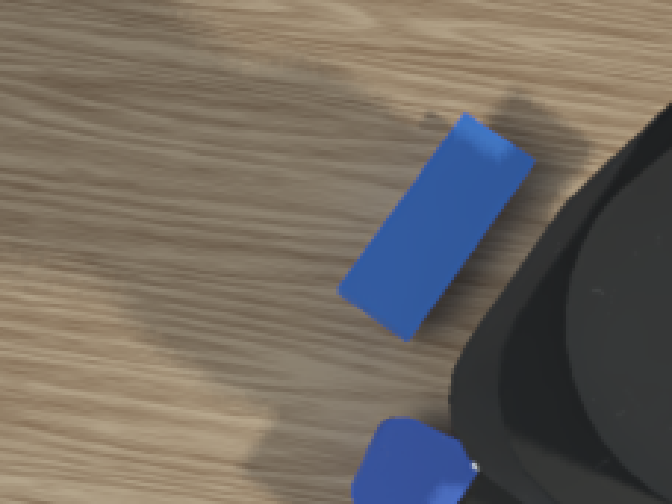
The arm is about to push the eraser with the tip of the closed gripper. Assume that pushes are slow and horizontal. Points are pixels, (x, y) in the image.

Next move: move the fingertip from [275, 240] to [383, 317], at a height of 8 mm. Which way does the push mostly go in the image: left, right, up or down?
right

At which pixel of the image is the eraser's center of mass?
[434, 228]

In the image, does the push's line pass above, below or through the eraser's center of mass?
Below it

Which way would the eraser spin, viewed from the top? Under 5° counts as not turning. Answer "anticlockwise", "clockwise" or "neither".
anticlockwise
